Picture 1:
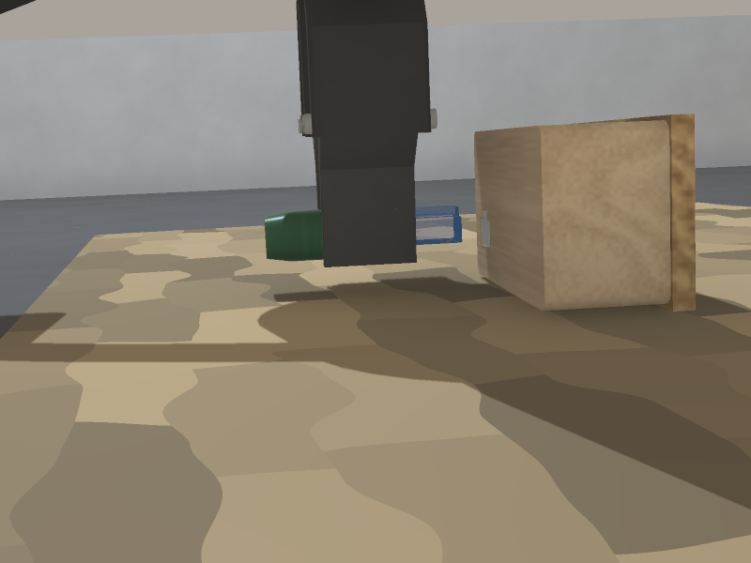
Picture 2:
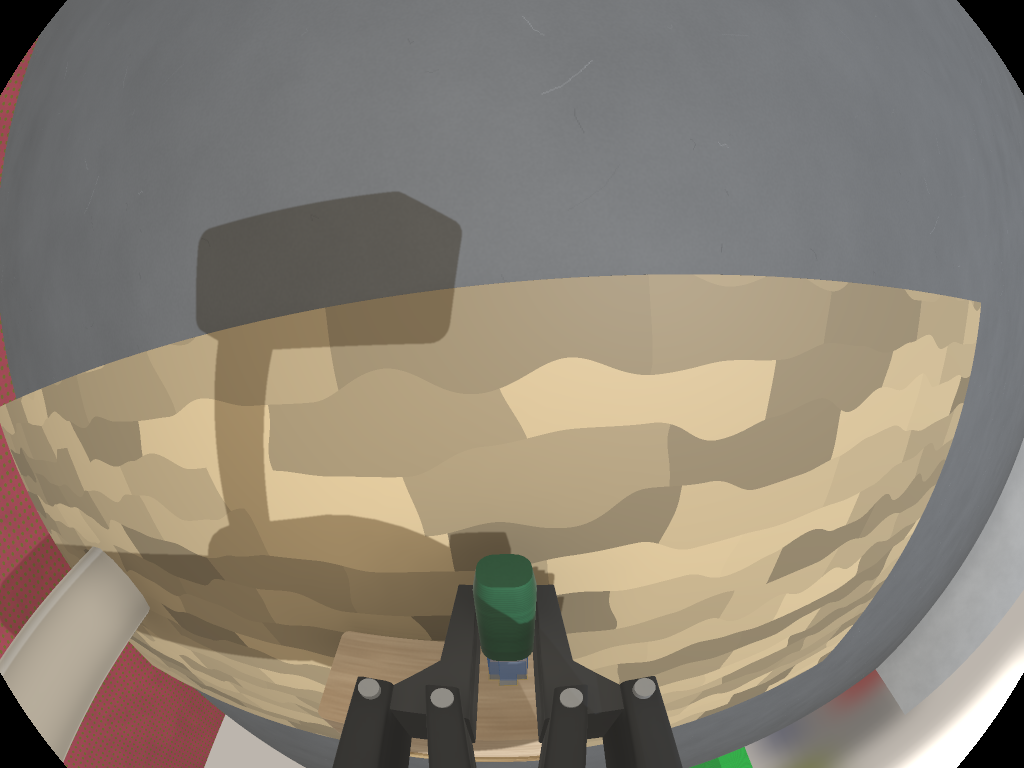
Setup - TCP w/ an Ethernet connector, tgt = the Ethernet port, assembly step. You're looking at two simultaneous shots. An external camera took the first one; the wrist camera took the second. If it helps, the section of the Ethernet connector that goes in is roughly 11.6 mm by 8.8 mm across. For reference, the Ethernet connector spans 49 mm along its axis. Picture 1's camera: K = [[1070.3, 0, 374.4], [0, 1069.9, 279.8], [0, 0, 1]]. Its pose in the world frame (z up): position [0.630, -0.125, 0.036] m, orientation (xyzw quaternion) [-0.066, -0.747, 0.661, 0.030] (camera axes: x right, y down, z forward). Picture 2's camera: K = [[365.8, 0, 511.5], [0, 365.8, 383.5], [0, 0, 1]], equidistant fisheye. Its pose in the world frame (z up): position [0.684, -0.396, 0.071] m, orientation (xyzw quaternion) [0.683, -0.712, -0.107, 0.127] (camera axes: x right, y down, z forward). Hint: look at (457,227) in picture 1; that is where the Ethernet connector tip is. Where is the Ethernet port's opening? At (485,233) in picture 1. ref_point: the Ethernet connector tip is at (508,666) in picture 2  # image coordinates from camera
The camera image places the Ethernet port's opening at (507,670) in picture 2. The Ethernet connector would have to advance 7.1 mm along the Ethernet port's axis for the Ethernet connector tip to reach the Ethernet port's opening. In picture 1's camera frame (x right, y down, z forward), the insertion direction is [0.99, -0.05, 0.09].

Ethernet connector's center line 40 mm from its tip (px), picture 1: (300,235)
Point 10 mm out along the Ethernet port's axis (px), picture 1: (446,234)
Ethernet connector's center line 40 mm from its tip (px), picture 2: (505,593)
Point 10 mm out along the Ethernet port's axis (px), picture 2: (507,657)
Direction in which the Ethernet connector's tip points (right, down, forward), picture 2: [0.01, 0.95, 0.33]
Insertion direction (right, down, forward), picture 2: [-0.01, 0.95, 0.33]
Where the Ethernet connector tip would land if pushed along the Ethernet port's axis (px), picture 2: (508,675)
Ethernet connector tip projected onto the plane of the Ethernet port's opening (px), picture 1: (485,225)
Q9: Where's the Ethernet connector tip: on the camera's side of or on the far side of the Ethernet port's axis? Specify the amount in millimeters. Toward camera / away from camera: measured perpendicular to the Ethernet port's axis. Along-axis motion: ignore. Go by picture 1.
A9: 0.0 mm
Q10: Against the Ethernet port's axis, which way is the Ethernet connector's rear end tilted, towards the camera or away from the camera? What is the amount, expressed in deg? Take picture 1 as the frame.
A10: Towards, 1 degree
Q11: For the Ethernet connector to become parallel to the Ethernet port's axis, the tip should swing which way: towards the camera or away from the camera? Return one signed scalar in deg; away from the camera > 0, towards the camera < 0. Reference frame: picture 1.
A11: -1
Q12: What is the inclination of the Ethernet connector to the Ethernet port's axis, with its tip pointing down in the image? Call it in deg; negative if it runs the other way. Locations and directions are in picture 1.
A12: 0
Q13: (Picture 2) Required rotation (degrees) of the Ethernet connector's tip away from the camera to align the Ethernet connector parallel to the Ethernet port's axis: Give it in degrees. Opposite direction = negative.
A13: 0
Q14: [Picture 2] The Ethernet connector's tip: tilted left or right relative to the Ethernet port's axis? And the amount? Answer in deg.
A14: Right, 1 degree
